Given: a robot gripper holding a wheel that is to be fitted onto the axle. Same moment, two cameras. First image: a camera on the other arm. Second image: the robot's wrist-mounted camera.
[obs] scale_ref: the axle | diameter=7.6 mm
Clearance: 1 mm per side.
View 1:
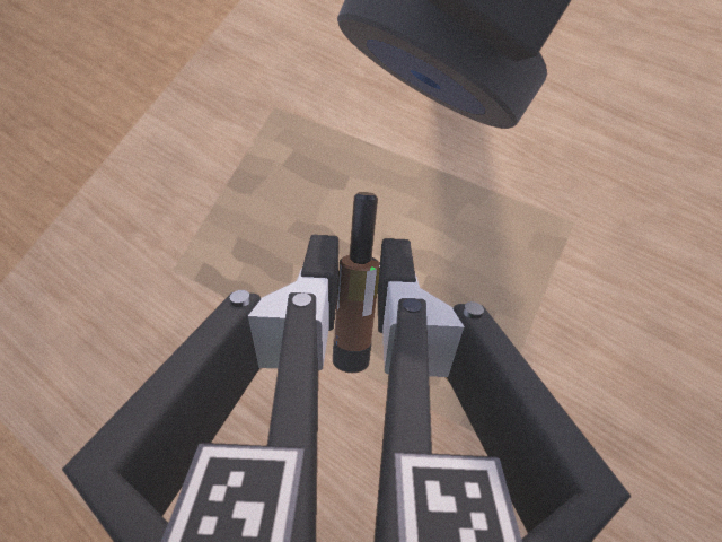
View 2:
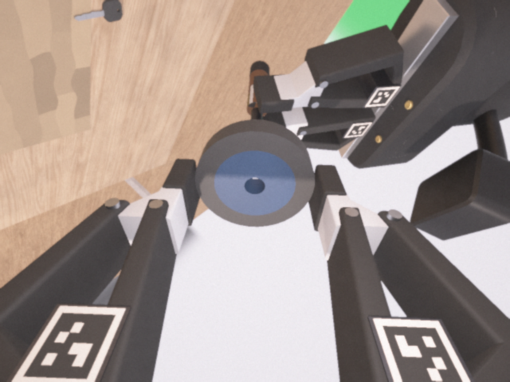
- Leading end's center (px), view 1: (425, 79)
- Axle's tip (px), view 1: (366, 193)
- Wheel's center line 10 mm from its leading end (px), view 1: (445, 41)
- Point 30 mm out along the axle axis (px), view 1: (376, 84)
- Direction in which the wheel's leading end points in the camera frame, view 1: [-0.47, 0.81, 0.34]
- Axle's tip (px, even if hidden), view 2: (255, 137)
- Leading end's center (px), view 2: (255, 171)
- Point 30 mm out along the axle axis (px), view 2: (252, 180)
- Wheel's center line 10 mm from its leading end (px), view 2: (254, 183)
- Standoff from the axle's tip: 32 mm
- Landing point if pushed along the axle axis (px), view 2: (258, 122)
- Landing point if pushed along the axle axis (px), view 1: (408, 197)
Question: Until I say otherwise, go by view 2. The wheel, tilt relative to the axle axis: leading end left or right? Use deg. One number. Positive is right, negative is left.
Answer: -1
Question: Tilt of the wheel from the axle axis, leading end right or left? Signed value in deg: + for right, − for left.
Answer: -1
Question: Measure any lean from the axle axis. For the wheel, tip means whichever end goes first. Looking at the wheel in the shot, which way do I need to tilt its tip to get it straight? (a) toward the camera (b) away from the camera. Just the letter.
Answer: a
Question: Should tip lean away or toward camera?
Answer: toward
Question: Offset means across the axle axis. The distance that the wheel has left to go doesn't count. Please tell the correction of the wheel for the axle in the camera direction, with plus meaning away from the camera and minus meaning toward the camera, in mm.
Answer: +13 mm
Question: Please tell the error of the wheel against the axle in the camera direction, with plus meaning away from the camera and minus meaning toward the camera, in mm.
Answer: -13 mm
